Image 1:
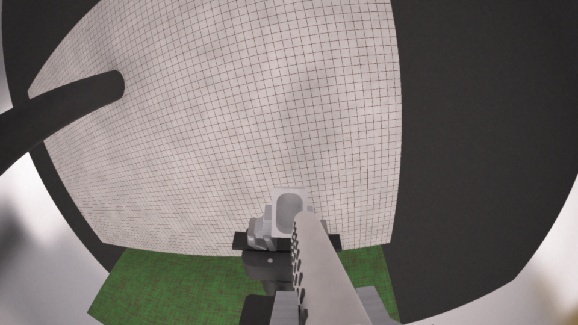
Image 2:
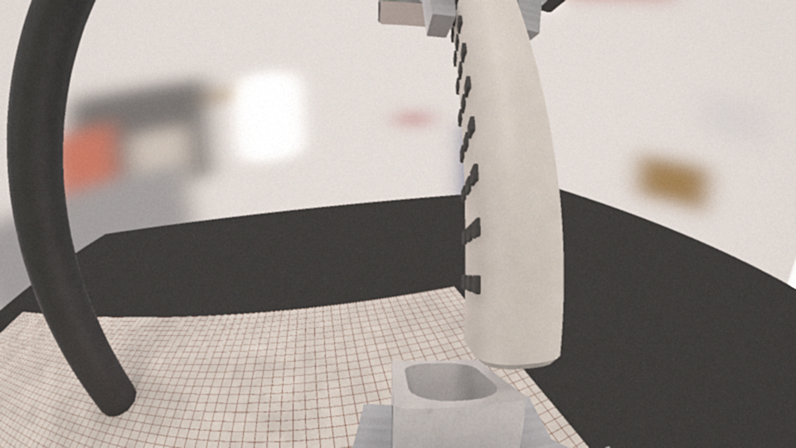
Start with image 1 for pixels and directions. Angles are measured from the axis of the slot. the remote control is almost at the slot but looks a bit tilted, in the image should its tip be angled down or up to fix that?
its tip should be angled down.

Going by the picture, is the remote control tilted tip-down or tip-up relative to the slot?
tip-up

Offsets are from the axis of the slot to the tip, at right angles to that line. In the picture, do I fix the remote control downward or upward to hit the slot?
Fix it upward in the picture.

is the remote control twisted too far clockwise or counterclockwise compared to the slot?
clockwise

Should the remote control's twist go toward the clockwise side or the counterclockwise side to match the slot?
counterclockwise

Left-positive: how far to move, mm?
12.2 mm

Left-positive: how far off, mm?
-12.2 mm

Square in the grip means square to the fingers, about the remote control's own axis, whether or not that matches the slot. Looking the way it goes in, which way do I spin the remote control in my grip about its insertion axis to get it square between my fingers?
Counterclockwise

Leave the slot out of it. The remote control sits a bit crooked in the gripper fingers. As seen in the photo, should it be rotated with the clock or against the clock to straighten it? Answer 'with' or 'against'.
against

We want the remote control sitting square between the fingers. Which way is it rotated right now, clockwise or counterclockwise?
Right now it's rotated clockwise, by 6°.
